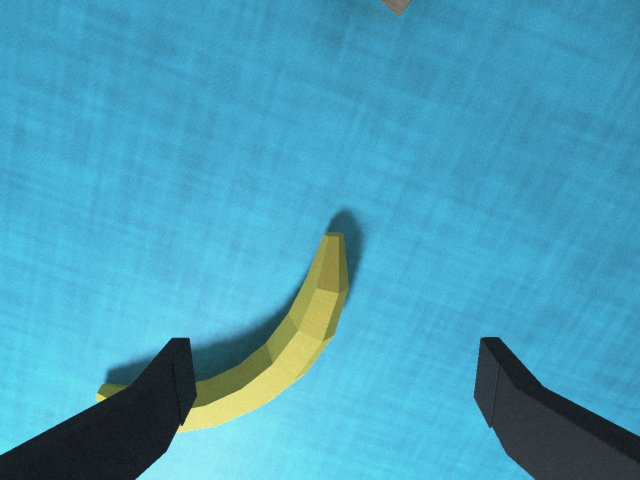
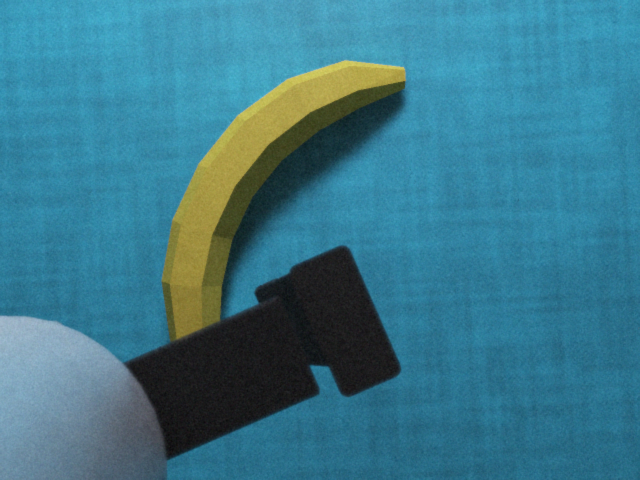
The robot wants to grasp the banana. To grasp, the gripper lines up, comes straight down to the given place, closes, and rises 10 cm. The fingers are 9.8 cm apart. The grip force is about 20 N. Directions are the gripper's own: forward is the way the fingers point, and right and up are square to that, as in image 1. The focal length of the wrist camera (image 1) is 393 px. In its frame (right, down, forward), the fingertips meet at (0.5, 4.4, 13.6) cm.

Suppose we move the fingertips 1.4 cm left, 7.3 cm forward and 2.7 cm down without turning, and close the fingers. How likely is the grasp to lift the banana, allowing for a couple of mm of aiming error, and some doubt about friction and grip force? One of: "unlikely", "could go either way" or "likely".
could go either way

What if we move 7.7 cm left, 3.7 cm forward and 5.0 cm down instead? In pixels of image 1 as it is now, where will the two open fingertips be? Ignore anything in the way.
(74, 409) and (276, 410)
